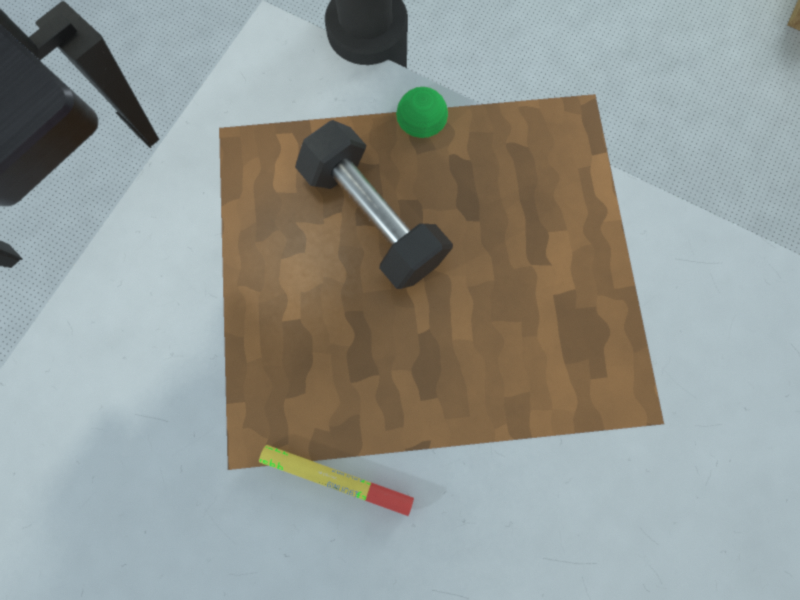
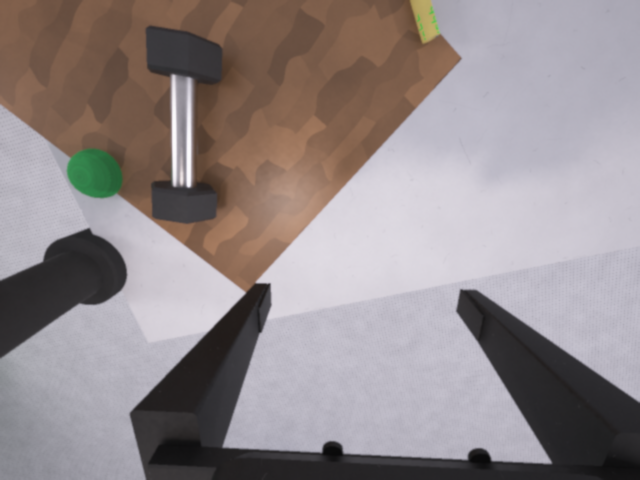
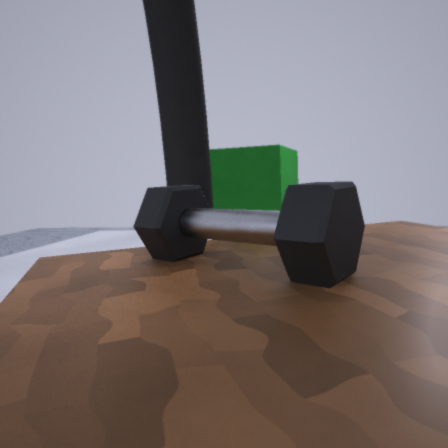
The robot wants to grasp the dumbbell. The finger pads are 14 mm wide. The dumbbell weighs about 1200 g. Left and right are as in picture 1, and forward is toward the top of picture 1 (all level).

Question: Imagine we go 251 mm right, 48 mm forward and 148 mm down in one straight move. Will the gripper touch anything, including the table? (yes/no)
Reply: yes
